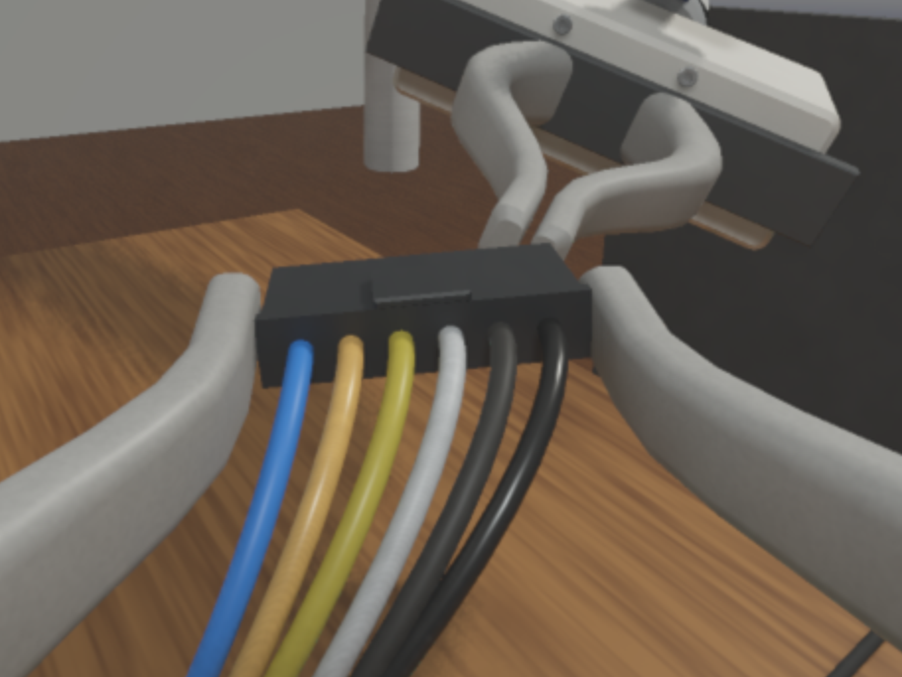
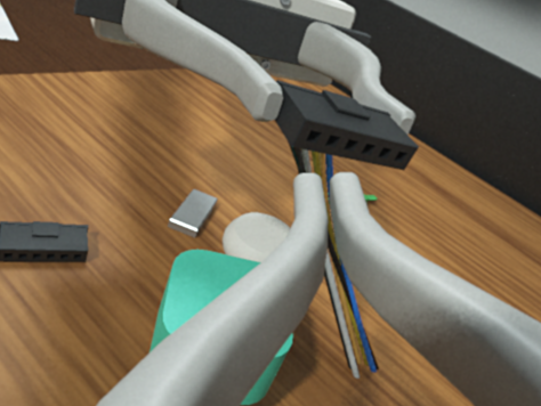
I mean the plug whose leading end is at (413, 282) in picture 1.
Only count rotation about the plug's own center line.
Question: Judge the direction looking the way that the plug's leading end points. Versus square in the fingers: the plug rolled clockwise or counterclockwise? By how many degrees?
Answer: Counterclockwise, 4°
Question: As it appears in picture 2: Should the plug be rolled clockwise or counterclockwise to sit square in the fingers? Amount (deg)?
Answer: Counterclockwise, 4°
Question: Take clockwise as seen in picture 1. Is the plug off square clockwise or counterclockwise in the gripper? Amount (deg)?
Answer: Counterclockwise, 4°
